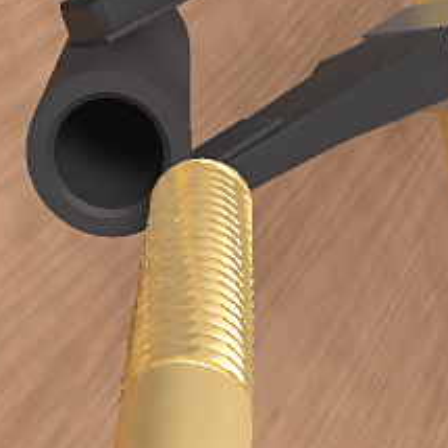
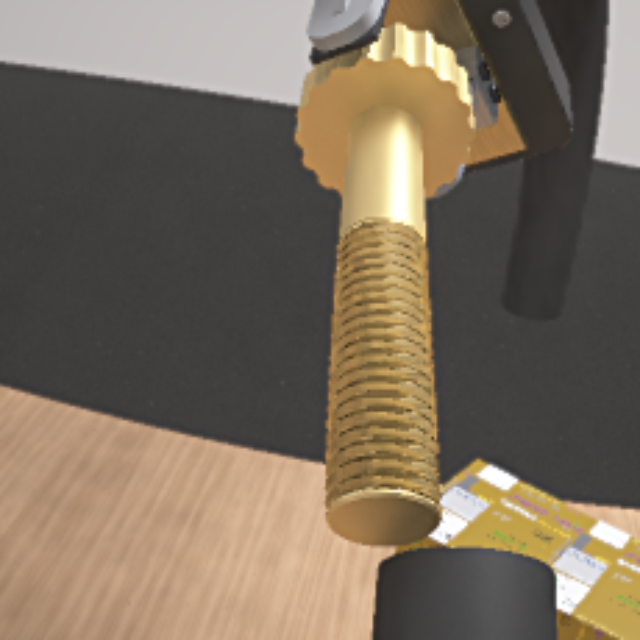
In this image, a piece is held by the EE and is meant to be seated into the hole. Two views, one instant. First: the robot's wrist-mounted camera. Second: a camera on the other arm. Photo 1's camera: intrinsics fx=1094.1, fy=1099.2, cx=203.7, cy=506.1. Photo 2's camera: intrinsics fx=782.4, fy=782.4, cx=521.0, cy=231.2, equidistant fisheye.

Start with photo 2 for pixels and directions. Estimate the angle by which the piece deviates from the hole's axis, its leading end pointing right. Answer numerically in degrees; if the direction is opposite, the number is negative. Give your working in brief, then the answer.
Leading end at (383, 523)
50 mm back along its center line: (382, 262)
If it were straight, that would be at (414, 243)
The difference has a component of 31.4 px left
At about 5.82 px/mm, that's 31.4 / 5.82 = 5.4 mm
Its tail end leans asin(5.4 / 50) = 6° that way, so its leading end points right
Answer: 6

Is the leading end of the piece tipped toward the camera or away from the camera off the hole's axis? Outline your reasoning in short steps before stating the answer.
Leading end at (383, 523)
50 mm back along its center line: (382, 262)
If it were straight, that would be at (414, 243)
The difference has a component of 19.5 px away from the camera
At about 3.89 px/mm, that's 19.5 / 3.89 = 5.0 mm
Its tail end leans asin(5.0 / 50) = 6° that way, so its leading end points toward the camera
Answer: toward

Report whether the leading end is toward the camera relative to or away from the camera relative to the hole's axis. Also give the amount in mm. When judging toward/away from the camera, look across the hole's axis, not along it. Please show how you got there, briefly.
Photo 2: leading end at (383, 523), hole at (466, 576)
Photo 1: leading end at (201, 205), hole at (108, 157)
Let g be the gap along the axis, d the offset away from photo 2's camera, and s the offset to the right in photo 2
s ≈ -11.6 mm
In photo 2 it looks 6.6 mm out along the axis: 0.95 g - 0.31 d - 0.02 s = 6.6
In photo 1 it looks 15.2 mm across the axis (right is positive): -0.78 d - 0.63 s = 15.2
Solving: g = 3.4 mm, d = -10.1 mm
Answer: toward, 10.1 mm

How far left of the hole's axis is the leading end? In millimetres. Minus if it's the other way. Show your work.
Leading end at (383, 523), hole at (466, 576)
Gap along the axis ≈ 3.4 mm
Pushed straight in, it lands at (381, 546)
Its miss has a component of 86.3 px left
Scale that way ≈ 7.42 px/mm
Offset = 86.3 / 7.42 = 11.6 mm
Answer: 11.6
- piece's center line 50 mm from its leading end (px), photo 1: (186, 401)
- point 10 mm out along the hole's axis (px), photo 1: (104, 177)
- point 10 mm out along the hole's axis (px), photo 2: (468, 513)
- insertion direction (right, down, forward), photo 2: [0.00, 0.72, -0.69]
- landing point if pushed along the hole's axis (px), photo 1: (201, 198)

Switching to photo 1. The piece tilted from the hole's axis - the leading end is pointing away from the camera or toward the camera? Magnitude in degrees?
toward, 8°

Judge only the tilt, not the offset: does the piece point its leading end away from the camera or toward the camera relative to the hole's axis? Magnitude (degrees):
toward, 8°
